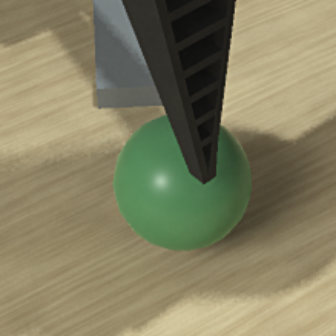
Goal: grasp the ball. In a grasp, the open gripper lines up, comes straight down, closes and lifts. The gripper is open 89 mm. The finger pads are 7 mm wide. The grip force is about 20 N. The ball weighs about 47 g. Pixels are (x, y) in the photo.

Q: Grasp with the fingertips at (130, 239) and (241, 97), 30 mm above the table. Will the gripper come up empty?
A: No.
